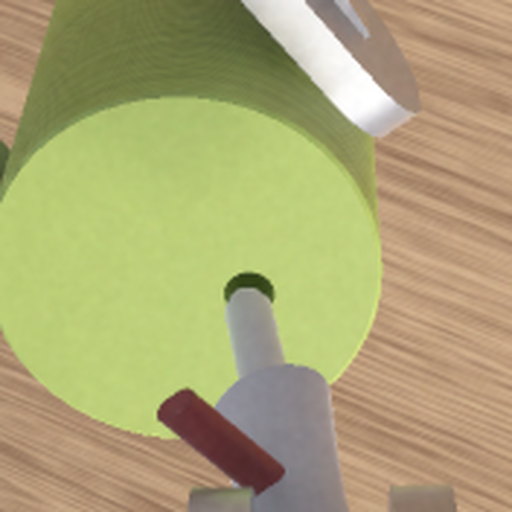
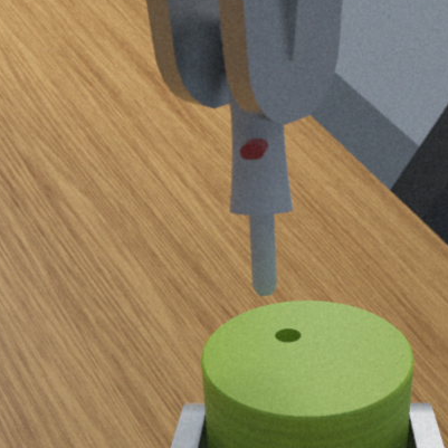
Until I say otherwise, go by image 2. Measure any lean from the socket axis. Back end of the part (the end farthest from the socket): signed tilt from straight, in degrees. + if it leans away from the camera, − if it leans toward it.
14°
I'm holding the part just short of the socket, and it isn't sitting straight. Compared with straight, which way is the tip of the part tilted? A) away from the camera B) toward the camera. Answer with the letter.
B
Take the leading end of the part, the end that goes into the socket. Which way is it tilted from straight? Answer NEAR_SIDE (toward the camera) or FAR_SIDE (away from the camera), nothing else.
NEAR_SIDE
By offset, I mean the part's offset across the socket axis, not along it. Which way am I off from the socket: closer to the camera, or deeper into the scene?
Closer to the camera.
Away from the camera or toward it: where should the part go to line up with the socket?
Away from it
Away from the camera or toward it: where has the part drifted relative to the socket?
Toward it
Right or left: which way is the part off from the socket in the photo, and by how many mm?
Left, 3 mm
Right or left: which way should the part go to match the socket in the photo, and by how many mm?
Right, 3 mm
